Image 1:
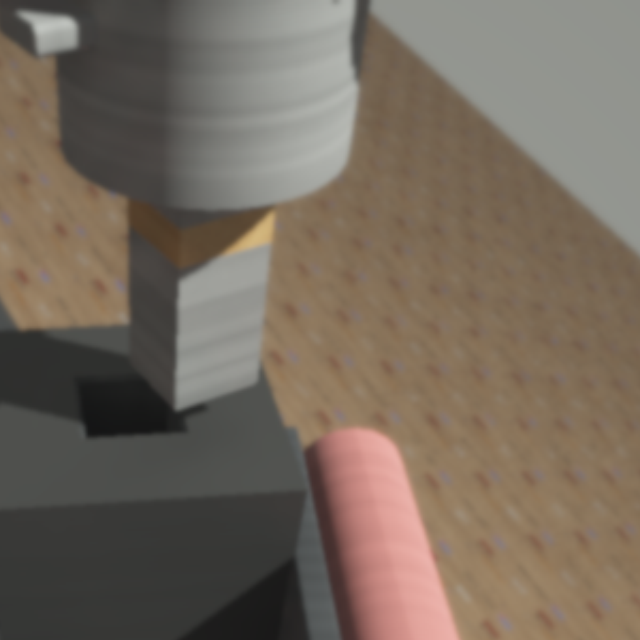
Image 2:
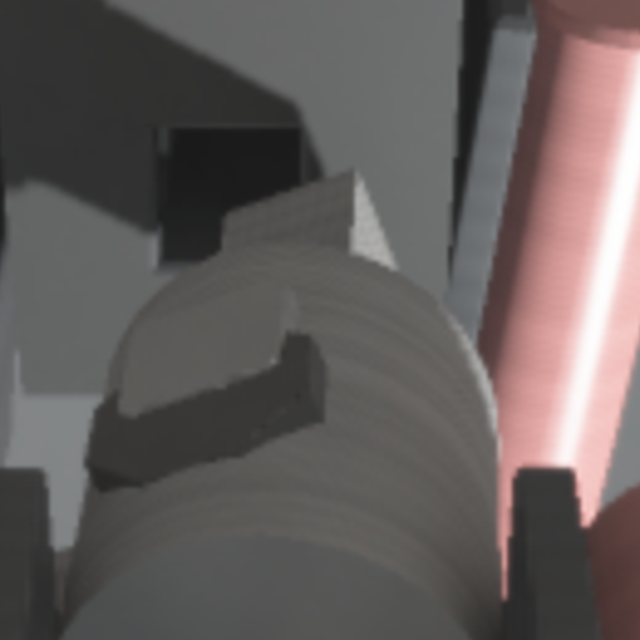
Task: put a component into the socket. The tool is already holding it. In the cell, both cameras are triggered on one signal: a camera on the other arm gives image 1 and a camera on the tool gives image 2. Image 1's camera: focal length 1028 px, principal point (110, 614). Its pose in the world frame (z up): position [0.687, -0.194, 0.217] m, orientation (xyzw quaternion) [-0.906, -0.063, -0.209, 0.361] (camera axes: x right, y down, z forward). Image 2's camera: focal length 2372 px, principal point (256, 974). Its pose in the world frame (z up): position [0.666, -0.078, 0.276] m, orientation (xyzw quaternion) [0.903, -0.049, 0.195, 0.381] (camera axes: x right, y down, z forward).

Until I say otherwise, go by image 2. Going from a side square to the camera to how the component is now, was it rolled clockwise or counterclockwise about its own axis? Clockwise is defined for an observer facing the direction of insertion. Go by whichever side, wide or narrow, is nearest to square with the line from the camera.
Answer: Counterclockwise

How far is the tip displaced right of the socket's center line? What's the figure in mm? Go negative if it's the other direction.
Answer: +4.3

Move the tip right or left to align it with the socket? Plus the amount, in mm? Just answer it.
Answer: 4.3 mm left

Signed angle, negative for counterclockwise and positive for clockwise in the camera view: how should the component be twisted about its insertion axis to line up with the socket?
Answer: 22°

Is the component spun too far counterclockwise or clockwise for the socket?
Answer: Counterclockwise

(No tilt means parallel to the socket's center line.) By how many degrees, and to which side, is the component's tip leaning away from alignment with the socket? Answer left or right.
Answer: 2 degrees, right
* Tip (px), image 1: (192, 374)
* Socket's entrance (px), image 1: (129, 403)
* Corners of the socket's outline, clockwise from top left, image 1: (77, 379), (169, 374), (183, 429), (85, 435)
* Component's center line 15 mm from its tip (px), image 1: (201, 159)
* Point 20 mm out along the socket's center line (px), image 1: (135, 117)
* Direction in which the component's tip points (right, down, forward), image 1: [0.02, 0.68, 0.73]
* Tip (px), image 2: (316, 248)
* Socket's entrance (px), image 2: (227, 201)
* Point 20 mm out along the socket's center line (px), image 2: (207, 428)
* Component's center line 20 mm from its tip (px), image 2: (295, 485)
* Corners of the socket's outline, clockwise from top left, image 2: (152, 131), (300, 132), (299, 268), (158, 266)
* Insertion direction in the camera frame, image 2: [0.03, -0.71, 0.71]
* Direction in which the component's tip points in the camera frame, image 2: [0.06, -0.70, 0.71]
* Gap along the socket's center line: 2.8 mm
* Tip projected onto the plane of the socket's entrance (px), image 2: (317, 219)
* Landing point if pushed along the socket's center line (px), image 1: (189, 408)
